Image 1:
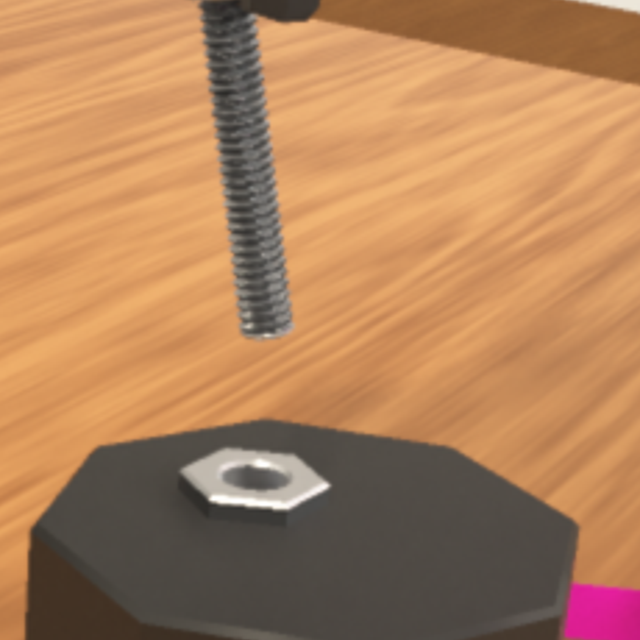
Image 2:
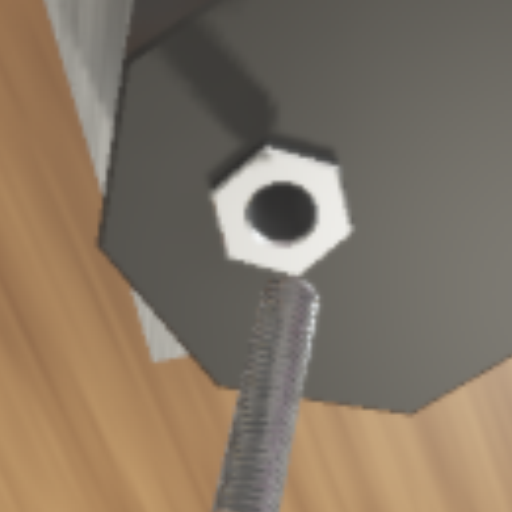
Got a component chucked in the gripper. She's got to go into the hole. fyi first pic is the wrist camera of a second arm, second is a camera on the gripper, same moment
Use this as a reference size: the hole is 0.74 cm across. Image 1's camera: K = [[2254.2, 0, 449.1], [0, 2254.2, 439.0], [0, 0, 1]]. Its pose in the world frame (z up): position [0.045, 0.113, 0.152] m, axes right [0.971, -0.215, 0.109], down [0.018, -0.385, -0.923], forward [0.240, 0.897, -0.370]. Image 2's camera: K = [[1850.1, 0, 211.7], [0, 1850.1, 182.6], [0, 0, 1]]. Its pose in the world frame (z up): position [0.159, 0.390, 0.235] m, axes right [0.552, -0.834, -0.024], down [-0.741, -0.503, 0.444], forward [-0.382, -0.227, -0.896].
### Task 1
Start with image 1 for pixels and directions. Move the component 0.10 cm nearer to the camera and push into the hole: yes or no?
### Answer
No. That move goes the wrong way. Tilt the component's tail end 11° to the right, pivoting on its tip. Move the component 0.10 cm further from the camera. Then slide it straight in.
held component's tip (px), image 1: (267, 331)
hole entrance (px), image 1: (255, 475)
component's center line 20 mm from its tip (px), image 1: (244, 147)
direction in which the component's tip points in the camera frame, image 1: [0.09, 0.92, 0.37]
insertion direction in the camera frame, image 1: [-0.11, 0.92, 0.37]
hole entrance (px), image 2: (282, 214)
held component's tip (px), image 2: (290, 297)
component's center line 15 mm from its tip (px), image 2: (270, 393)
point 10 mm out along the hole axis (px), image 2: (282, 258)
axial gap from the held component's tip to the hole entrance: 1.69 cm
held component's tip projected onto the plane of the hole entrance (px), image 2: (288, 219)
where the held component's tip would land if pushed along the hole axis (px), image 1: (255, 478)

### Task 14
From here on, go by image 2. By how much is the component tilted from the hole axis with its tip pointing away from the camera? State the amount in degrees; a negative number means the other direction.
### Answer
-8
